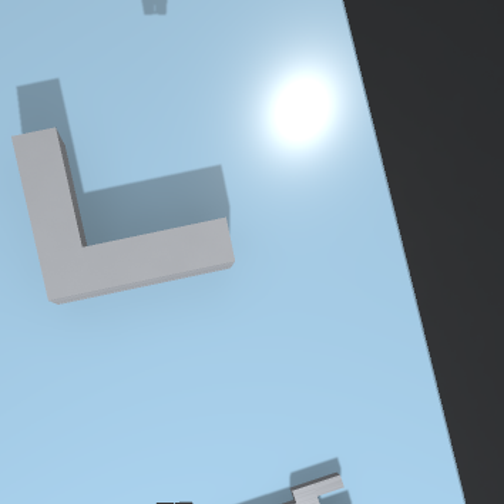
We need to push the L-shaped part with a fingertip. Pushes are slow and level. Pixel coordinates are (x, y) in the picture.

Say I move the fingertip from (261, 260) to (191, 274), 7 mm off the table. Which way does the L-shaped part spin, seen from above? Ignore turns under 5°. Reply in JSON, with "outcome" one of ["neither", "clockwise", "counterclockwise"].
{"outcome": "clockwise"}
